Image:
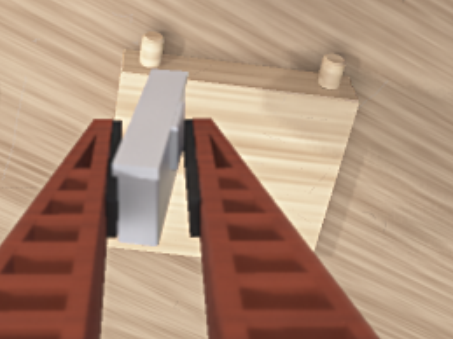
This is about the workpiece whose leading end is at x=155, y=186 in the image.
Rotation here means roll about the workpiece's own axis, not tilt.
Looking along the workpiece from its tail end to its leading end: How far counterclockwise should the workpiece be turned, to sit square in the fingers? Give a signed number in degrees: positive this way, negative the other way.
10
